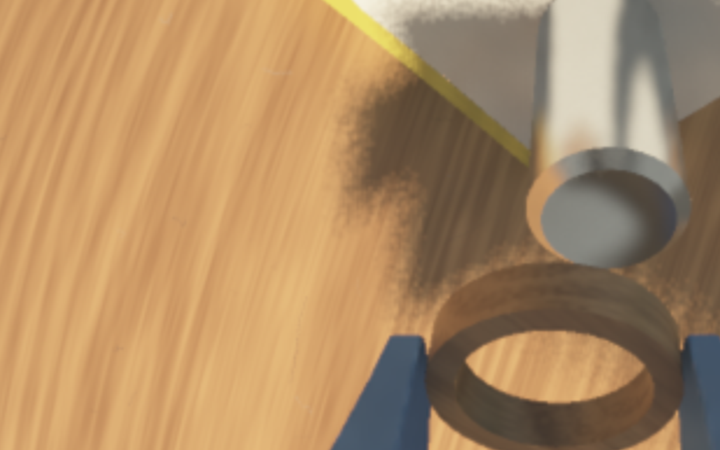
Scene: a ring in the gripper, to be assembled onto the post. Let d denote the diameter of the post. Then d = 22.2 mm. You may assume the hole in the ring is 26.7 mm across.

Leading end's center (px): (555, 347)
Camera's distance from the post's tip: 10.8 cm
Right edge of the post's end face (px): (676, 222)
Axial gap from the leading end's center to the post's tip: 0.0095 m
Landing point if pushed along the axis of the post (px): (556, 296)
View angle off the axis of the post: 43.1°
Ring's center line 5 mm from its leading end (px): (554, 376)
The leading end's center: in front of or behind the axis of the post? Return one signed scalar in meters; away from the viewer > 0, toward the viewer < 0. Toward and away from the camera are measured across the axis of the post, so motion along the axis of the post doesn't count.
0.0149
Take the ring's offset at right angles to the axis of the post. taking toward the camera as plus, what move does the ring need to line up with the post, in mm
+14.9 mm
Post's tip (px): (609, 221)
